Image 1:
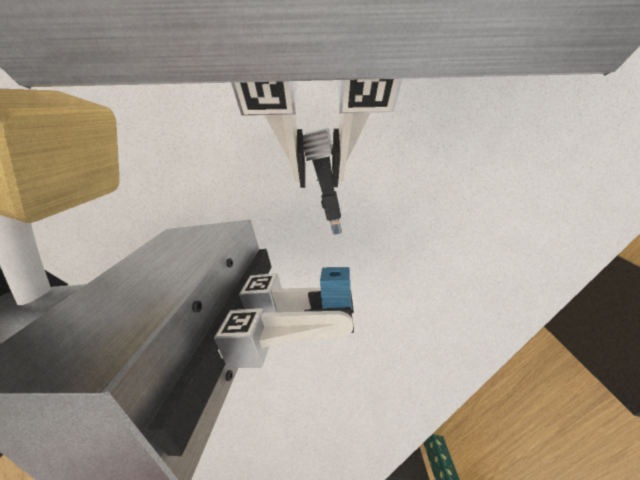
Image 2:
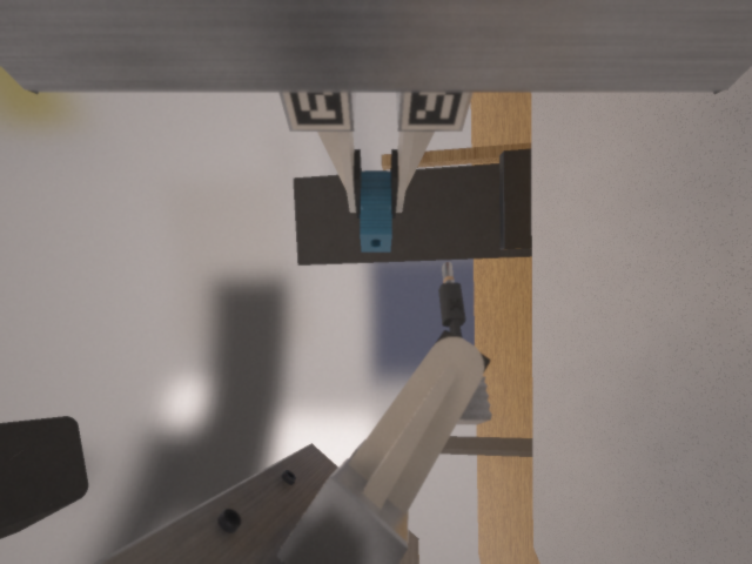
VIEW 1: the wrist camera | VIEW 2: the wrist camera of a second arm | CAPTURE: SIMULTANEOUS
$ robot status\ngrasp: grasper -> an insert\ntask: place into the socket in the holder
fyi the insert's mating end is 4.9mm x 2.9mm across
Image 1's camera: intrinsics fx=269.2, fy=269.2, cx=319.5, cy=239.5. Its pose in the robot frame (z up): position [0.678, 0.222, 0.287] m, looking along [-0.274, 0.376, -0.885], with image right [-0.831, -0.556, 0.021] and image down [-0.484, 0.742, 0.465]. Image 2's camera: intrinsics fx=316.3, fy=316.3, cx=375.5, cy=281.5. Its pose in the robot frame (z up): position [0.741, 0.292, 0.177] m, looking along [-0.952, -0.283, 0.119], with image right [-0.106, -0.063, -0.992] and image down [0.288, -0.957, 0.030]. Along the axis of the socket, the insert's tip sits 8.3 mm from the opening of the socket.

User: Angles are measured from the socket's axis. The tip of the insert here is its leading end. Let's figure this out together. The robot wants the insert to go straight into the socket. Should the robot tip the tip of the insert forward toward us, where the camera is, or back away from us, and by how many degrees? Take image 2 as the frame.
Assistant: Forward toward us, 8 degrees.
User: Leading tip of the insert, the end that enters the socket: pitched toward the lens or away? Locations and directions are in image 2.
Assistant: Away
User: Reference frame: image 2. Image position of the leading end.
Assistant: (446, 265)
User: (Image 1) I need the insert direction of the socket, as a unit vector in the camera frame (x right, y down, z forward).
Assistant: [0.09, 0.89, 0.45]
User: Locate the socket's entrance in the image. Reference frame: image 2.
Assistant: (376, 243)
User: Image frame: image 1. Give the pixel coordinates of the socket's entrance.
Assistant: (335, 273)
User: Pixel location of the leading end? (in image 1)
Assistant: (337, 233)
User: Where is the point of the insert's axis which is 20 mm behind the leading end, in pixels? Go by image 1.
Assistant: (329, 195)
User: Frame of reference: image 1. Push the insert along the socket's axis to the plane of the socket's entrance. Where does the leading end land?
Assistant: (338, 247)
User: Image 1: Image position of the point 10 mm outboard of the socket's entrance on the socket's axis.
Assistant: (333, 253)
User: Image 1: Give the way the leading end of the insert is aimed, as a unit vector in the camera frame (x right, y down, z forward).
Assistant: [0.22, 0.87, 0.43]
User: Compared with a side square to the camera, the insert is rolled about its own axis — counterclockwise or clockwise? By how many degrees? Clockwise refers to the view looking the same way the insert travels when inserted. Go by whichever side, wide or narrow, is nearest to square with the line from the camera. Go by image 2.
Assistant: Unclear from this view: somewhere between 25° clockwise and 12° counterclockwise. A closer look or another angle would help.
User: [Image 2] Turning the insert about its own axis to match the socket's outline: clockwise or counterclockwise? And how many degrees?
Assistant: 2° counterclockwise
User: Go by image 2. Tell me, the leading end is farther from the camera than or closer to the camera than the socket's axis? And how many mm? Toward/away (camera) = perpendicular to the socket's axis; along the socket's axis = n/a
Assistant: 3.3 mm farther
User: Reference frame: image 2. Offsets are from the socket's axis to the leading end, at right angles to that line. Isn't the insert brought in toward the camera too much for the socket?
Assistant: No
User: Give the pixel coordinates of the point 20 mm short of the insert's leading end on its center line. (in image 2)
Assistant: (453, 320)
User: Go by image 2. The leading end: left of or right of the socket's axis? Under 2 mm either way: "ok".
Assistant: right
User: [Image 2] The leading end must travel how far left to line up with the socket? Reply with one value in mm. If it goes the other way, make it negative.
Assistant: 23.6
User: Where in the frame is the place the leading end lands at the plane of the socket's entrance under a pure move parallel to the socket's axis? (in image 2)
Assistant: (444, 244)
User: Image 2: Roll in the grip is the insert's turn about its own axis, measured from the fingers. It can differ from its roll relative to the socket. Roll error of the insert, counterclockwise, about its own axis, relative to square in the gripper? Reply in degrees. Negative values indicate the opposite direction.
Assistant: -8
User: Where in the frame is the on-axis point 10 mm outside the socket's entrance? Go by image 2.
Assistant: (376, 270)
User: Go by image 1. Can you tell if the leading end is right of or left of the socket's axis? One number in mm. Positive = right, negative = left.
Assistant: 2.3
